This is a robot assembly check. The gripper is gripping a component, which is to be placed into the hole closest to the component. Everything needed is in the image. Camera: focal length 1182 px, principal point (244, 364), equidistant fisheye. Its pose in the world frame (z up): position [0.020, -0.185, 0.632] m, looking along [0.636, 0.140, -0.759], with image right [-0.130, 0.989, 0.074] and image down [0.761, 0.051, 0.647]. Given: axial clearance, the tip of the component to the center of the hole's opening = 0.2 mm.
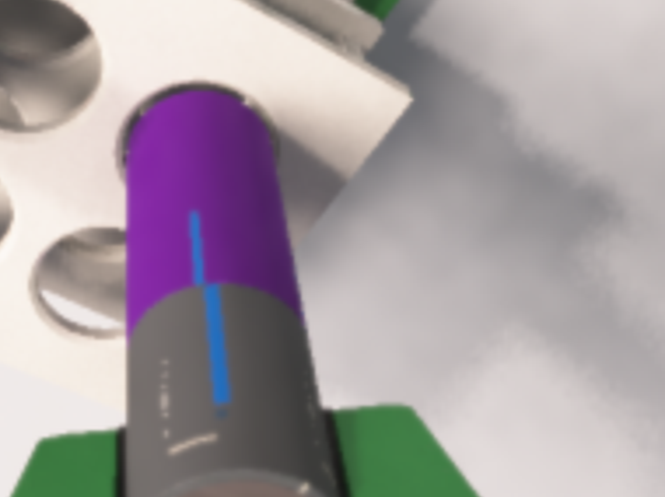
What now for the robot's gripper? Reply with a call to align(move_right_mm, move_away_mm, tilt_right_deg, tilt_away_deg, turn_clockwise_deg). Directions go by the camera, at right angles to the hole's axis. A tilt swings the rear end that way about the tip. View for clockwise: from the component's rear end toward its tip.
align(-0.2, 0.0, 0, 0, 0)
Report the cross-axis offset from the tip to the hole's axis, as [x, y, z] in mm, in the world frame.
[0.1, -0.2, 0.0]
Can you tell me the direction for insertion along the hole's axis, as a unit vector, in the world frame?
[0.00, 0.00, -1.00]
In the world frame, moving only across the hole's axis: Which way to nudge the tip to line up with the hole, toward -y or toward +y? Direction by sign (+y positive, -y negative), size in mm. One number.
0
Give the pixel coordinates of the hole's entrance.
(197, 153)
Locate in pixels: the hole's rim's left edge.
(122, 159)
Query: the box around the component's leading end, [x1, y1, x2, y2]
[127, 89, 271, 213]
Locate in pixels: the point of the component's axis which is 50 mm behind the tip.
(225, 426)
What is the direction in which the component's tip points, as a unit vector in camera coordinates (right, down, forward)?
[-0.08, -0.65, 0.76]
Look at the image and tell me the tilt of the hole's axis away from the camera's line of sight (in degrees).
30°
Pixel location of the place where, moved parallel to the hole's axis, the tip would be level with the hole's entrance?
(199, 152)
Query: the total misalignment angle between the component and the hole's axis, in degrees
0°
